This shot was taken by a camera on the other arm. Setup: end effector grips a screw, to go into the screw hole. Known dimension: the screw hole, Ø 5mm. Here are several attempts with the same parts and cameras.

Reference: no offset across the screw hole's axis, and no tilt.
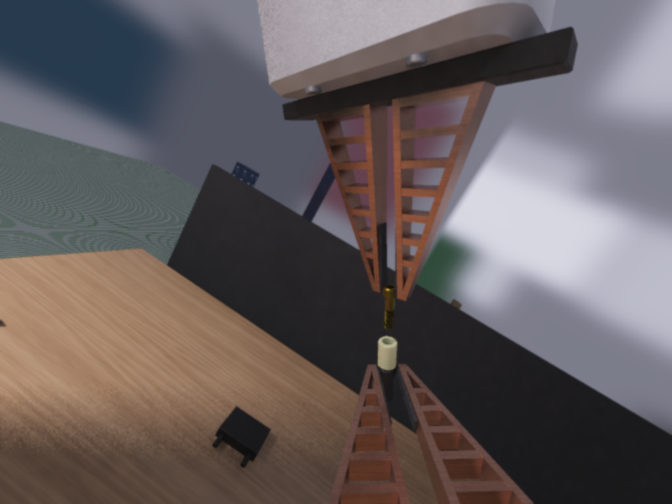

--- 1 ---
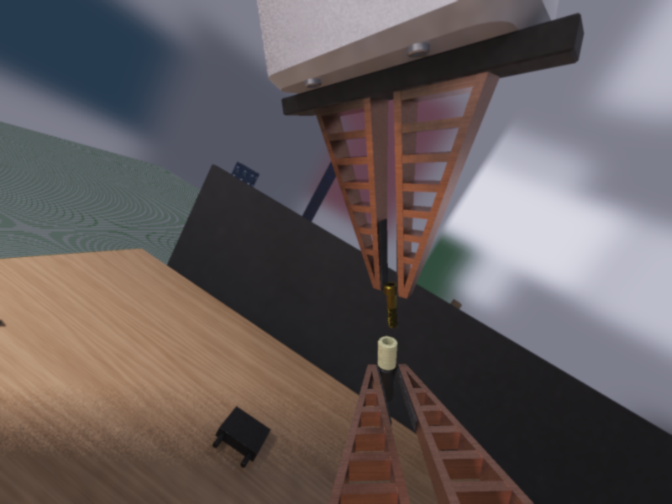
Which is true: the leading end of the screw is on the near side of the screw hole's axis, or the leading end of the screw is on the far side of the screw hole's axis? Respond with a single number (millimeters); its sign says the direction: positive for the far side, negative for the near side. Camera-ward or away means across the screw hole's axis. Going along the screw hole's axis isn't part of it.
-1.1
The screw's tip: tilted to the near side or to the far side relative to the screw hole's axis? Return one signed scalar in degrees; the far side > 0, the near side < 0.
0
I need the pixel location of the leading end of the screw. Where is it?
(393, 325)
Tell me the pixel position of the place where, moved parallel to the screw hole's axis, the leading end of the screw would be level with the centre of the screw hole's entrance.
(391, 343)

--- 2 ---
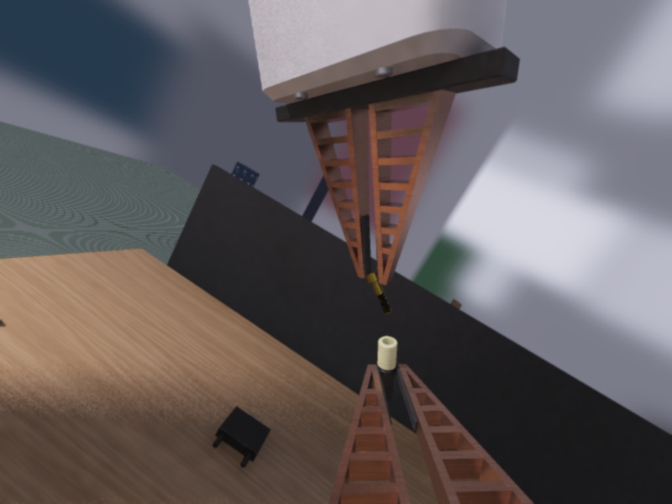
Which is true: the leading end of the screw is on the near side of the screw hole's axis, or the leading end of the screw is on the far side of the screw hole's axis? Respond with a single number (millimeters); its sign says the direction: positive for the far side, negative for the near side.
5.4
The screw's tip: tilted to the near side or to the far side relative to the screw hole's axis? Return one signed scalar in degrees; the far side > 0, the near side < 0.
-21
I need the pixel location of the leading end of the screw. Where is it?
(388, 312)
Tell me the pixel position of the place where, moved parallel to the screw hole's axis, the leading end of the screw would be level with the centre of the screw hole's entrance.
(387, 334)

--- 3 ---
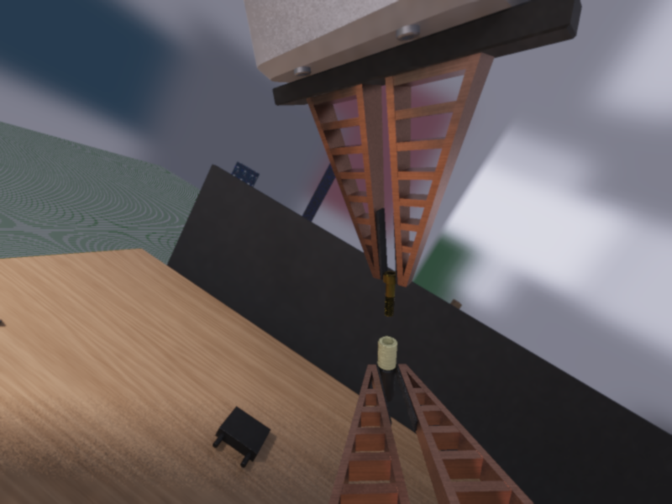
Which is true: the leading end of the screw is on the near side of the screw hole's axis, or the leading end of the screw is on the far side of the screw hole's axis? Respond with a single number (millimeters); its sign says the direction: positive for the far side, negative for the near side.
0.4
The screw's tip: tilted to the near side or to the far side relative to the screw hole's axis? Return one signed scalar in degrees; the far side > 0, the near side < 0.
0
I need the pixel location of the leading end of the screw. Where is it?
(389, 314)
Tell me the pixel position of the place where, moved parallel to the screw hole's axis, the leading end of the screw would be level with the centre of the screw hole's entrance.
(387, 340)

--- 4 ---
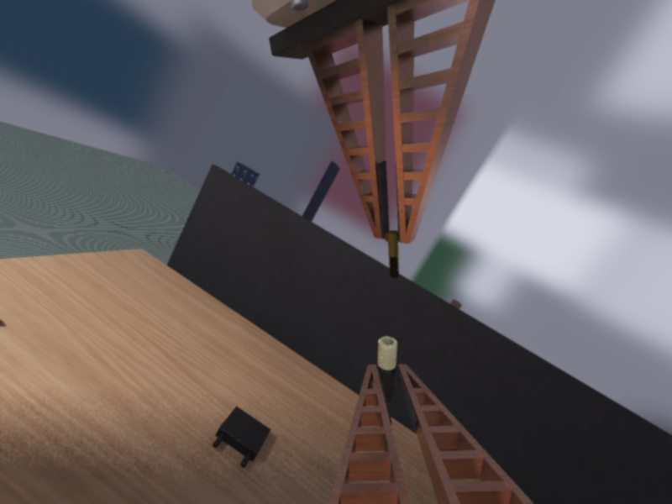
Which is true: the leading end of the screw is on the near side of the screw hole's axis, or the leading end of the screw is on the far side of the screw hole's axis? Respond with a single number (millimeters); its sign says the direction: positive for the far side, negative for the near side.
0.7
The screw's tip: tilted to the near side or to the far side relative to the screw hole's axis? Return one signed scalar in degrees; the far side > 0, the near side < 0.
-3
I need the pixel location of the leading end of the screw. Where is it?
(394, 277)
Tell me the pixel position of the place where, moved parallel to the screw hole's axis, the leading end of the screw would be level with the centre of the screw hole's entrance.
(390, 340)

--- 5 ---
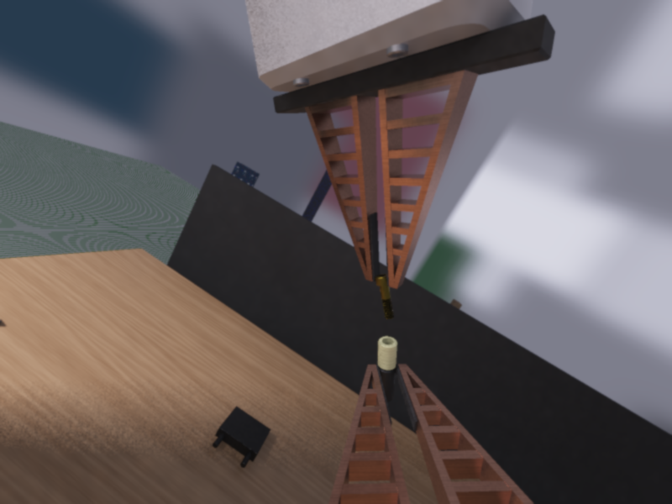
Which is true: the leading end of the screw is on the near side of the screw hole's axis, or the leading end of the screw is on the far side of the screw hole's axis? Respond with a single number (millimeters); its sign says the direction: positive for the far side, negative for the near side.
1.3
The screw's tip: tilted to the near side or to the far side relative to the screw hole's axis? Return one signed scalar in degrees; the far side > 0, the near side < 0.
-6
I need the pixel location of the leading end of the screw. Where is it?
(389, 317)
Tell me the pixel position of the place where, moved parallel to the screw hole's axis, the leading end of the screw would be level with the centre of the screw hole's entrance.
(388, 339)
